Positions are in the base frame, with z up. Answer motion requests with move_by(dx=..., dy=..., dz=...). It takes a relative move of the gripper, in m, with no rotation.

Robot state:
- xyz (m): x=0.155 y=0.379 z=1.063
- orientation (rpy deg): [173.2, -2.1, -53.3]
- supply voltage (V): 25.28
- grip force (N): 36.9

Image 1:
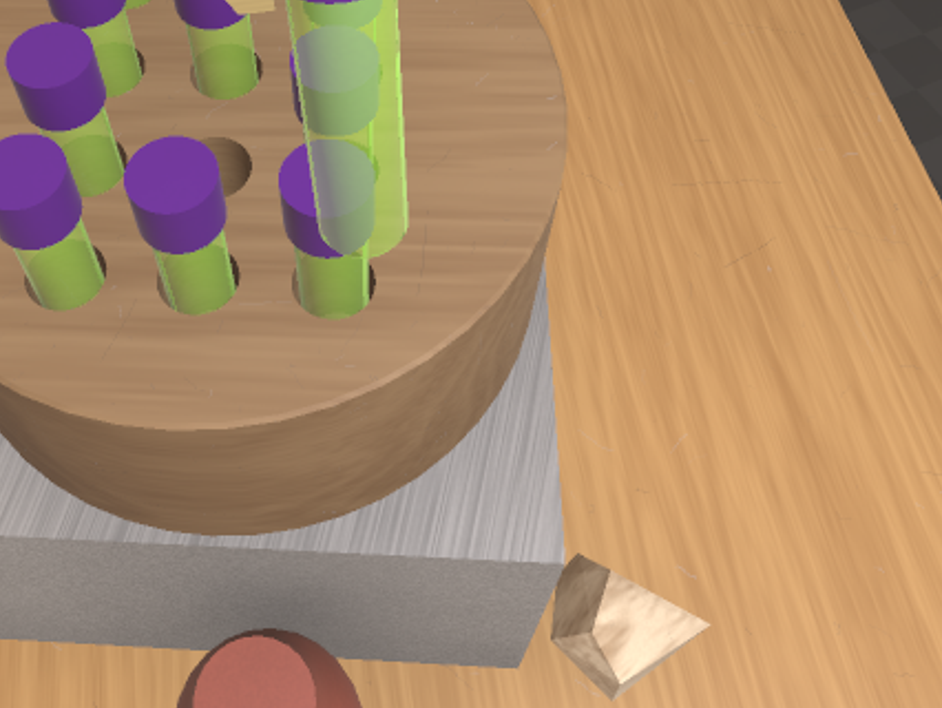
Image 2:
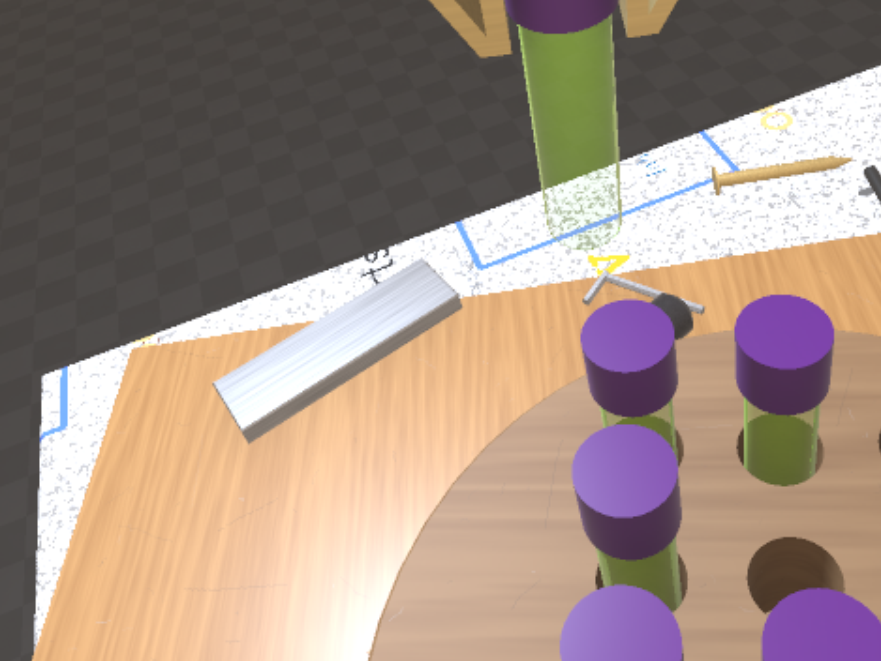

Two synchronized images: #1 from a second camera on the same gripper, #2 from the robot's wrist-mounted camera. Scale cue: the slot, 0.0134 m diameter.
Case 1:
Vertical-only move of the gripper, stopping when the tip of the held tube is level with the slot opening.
move_by(dx=0.000, dy=0.000, dz=-0.038)
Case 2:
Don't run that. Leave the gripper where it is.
move_by(dx=0.000, dy=0.000, dz=0.000)
